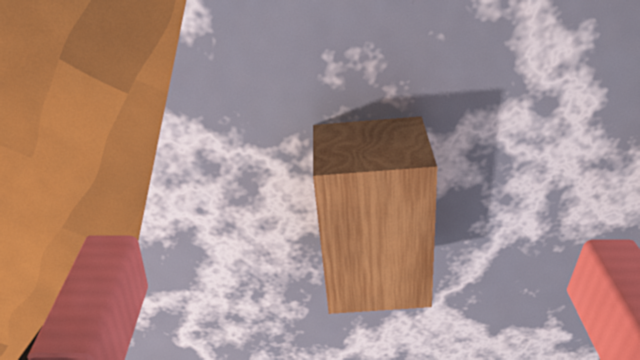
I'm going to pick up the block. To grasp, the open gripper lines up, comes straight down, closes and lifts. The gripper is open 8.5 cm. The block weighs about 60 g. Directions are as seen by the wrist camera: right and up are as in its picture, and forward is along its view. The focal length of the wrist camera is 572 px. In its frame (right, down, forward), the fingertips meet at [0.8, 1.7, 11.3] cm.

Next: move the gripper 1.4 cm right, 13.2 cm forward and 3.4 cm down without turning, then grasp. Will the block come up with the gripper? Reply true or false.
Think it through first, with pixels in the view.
Open fingertips: [272, 297] and [471, 298]
Their height above the table: 2.3 cm
Way in: clear.
The fingers overlap it by 1.2 cm from their tips.
They only catch its edge, so the first finger pushes it aside.
Answer: false

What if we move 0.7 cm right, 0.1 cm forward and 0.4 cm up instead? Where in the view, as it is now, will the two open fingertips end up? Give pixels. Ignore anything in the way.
[182, 242] and [608, 245]

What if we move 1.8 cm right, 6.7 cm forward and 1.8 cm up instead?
[266, 173] and [535, 175]
